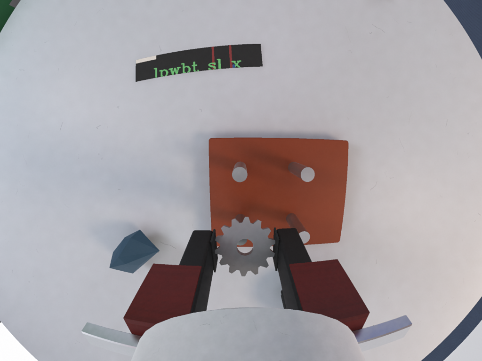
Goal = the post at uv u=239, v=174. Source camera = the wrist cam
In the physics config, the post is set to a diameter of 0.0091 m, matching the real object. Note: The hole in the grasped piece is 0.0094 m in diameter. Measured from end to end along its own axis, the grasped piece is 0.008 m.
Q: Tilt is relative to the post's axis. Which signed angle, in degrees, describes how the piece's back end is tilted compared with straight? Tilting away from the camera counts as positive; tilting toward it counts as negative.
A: -18°
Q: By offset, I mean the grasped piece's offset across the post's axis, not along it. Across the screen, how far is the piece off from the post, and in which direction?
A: 3.2 mm to the right
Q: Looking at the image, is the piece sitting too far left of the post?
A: No
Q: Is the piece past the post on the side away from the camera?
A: Yes
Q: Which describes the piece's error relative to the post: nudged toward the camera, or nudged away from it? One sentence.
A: It's nudged away from the camera.
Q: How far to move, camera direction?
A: 39.6 mm toward the camera.
